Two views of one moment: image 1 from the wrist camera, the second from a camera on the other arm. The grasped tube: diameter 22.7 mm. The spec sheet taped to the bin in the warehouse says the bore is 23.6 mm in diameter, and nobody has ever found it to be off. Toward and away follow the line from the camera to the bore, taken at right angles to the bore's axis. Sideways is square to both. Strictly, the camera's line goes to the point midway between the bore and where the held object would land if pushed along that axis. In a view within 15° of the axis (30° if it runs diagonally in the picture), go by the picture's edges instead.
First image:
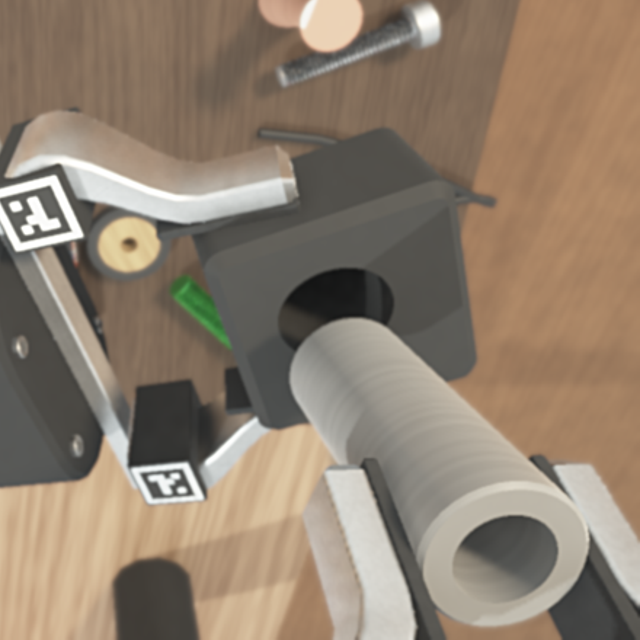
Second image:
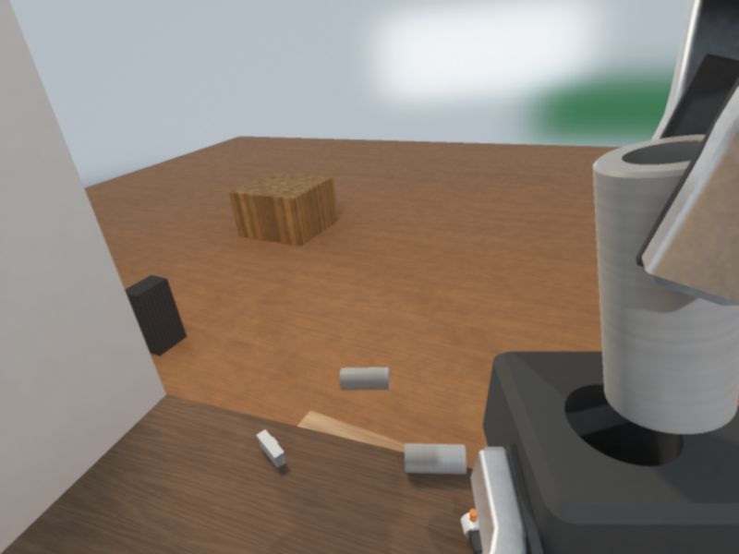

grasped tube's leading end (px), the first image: [347, 371]
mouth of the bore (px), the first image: [335, 314]
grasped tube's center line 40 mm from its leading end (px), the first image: [463, 509]
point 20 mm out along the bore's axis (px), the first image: [375, 385]
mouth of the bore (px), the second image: [621, 421]
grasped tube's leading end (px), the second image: [666, 393]
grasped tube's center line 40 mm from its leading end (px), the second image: [669, 208]
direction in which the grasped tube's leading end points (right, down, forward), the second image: [0.24, 0.89, 0.39]
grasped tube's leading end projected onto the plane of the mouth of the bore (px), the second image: [651, 429]
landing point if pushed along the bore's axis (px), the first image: [329, 336]
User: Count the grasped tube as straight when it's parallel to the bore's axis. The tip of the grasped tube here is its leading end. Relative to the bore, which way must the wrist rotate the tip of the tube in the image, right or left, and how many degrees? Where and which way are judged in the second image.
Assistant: Left, 14 degrees
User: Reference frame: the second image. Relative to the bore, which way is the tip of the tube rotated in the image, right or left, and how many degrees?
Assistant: Right, 14 degrees
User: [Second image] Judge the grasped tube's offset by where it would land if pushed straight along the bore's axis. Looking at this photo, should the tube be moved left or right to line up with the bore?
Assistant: It should be moved left.
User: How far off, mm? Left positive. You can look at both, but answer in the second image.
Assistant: -5.6 mm
